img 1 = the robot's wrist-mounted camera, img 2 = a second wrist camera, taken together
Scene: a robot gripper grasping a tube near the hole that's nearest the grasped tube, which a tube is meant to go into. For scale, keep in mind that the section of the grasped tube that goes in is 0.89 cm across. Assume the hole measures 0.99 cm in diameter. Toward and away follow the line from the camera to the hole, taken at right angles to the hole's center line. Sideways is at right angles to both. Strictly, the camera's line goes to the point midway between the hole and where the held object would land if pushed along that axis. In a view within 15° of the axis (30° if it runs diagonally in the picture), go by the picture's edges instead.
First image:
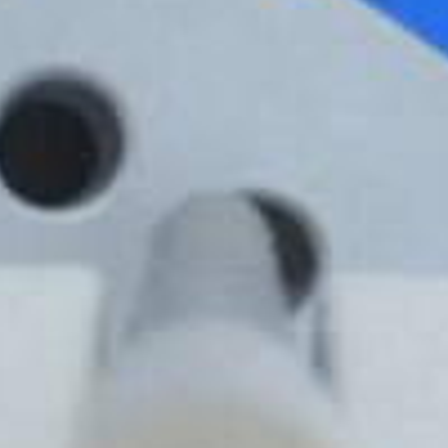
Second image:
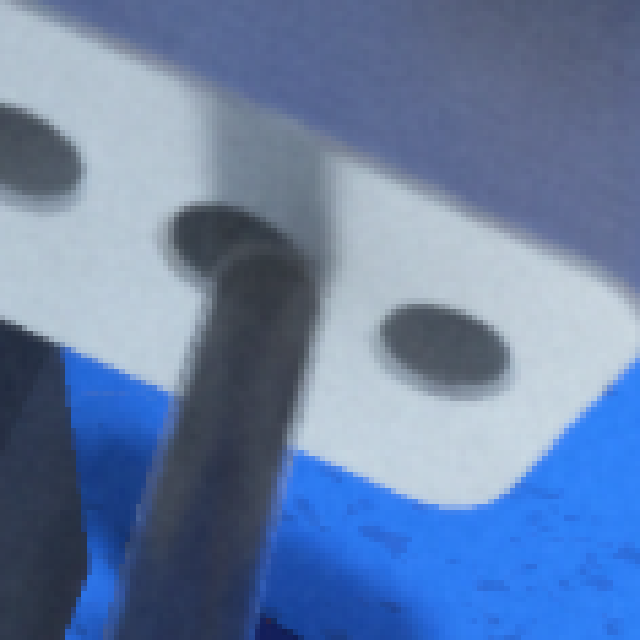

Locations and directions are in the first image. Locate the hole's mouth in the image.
[254, 266]
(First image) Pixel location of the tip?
[212, 248]
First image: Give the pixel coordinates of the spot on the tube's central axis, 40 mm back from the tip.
[209, 390]
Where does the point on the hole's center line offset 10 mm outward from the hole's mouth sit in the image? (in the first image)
[281, 273]
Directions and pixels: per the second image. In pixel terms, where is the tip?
[272, 282]
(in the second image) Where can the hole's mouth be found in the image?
[230, 256]
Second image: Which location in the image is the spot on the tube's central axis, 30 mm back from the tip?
[182, 621]
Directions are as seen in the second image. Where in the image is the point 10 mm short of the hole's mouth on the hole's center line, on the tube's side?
[183, 367]
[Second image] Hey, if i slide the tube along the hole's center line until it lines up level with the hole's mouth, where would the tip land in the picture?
[276, 272]
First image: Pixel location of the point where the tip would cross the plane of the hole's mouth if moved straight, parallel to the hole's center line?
[210, 248]
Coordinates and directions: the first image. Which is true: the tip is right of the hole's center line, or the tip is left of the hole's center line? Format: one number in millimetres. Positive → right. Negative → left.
-3
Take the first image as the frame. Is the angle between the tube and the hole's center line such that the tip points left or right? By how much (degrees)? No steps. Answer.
right, 9 degrees
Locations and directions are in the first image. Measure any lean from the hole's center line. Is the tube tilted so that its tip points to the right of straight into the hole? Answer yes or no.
yes
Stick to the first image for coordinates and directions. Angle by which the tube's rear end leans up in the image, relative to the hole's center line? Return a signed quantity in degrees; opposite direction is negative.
-7
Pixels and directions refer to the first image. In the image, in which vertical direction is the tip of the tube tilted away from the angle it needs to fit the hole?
Up
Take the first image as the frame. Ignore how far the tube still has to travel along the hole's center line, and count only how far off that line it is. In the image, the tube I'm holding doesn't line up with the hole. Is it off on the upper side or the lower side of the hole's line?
upper
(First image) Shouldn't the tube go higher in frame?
No
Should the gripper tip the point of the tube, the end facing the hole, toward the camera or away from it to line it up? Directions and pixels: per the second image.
Toward the camera
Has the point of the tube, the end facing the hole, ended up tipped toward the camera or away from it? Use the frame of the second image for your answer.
Away from it
